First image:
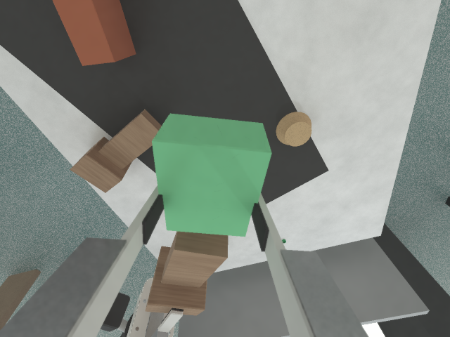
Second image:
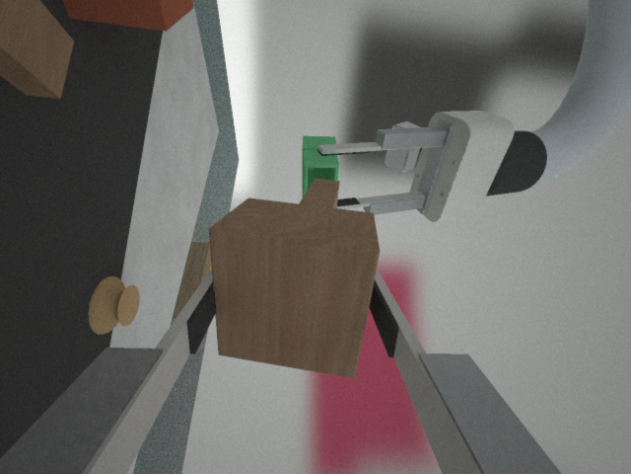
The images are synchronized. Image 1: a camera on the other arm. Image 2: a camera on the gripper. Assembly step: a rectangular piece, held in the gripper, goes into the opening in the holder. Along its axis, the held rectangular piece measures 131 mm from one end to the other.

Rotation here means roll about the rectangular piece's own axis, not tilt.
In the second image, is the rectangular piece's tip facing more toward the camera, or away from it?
Away

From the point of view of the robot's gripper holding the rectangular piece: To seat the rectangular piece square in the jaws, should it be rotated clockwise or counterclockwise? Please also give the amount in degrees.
Counterclockwise, 1°
